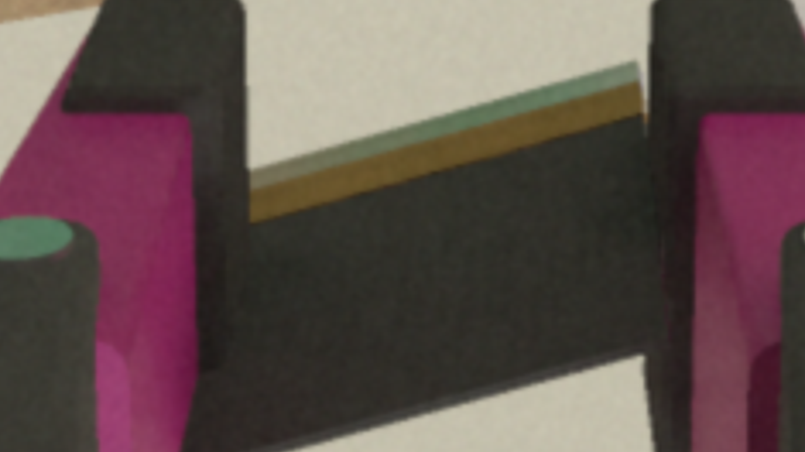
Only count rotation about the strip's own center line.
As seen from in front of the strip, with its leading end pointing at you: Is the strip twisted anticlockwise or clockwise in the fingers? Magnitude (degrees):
clockwise, 17 degrees
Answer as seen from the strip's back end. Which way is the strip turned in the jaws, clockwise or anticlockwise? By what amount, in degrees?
anticlockwise, 17 degrees
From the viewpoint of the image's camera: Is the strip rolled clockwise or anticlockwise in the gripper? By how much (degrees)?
anticlockwise, 17 degrees
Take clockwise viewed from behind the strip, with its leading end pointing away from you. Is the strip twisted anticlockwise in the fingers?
yes
